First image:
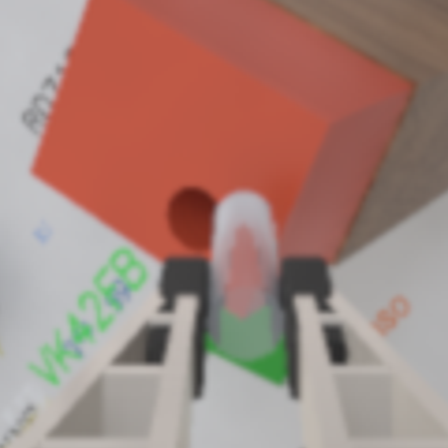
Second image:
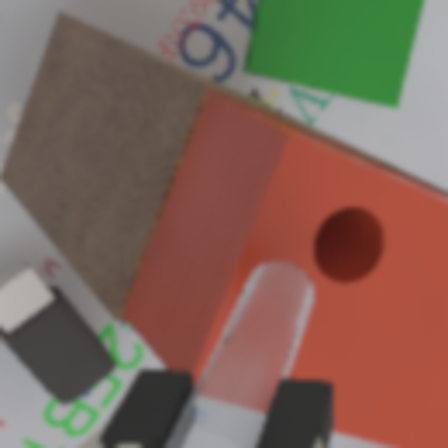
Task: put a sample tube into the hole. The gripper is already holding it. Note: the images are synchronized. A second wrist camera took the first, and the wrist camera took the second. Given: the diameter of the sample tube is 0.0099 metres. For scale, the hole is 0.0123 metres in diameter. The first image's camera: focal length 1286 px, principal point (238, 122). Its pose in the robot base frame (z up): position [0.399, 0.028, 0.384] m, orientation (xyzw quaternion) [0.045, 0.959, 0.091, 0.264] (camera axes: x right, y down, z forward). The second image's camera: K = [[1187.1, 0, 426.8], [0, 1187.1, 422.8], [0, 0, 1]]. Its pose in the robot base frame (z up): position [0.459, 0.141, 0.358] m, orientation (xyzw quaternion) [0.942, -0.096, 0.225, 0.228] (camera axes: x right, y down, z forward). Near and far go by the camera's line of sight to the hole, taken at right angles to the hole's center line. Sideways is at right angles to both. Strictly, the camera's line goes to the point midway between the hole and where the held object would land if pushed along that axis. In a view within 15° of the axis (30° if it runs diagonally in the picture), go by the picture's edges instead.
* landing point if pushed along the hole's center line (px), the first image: (262, 209)
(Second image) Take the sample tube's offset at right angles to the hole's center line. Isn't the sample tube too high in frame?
No
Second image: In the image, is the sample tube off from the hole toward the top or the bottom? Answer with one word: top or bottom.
bottom
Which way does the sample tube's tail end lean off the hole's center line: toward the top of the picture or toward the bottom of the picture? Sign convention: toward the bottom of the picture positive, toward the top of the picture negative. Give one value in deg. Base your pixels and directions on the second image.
1.2
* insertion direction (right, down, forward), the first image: [0.50, -0.20, 0.84]
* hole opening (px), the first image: (195, 219)
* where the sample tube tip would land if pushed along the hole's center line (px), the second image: (264, 278)
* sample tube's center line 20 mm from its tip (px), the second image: (258, 345)
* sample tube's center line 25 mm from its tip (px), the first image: (244, 260)
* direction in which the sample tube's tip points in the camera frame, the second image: [0.04, -0.46, 0.89]
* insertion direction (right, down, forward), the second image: [-0.47, -0.39, 0.79]
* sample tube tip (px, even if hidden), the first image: (244, 219)
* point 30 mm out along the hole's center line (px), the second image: (442, 305)
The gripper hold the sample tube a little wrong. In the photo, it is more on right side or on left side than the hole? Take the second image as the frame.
Left side
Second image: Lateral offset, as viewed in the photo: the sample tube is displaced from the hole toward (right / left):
Left
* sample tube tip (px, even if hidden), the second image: (280, 291)
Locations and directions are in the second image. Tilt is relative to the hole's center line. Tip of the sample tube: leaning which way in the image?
Right
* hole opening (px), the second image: (349, 245)
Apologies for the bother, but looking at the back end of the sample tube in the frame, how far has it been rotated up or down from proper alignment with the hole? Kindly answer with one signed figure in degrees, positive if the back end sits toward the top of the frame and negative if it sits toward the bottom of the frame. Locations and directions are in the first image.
-12.4°
